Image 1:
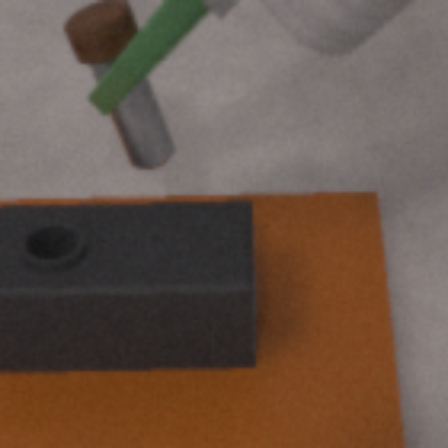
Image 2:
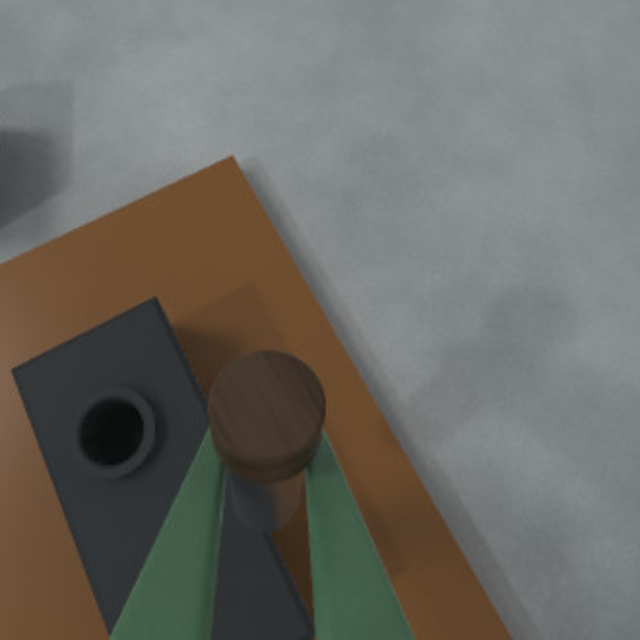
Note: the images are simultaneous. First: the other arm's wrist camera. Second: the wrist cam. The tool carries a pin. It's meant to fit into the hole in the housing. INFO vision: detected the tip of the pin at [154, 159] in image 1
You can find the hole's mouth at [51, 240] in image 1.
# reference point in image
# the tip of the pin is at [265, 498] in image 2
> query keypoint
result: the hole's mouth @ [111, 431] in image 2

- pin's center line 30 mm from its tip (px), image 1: [110, 51]
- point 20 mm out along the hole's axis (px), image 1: [38, 177]
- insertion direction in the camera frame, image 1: [0.02, 0.65, 0.76]
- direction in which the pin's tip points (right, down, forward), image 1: [0.29, 0.72, 0.63]
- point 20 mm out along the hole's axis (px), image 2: [88, 420]
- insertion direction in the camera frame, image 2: [-0.01, 0.43, 0.90]
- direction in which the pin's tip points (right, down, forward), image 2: [-0.01, 0.69, 0.73]
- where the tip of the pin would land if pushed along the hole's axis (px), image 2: [265, 498]
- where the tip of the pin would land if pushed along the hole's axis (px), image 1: [157, 184]
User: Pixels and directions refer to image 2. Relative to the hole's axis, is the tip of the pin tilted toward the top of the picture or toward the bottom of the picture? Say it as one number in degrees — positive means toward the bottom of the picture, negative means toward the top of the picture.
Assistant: +18
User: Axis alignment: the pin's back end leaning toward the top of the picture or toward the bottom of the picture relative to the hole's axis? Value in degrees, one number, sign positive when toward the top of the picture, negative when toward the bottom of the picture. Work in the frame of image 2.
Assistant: +18
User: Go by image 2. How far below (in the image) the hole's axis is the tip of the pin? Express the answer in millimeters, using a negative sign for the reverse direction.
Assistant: +12.1
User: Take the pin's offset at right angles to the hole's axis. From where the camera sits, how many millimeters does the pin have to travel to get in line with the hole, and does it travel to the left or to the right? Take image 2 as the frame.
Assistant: 30.7 mm, to the left
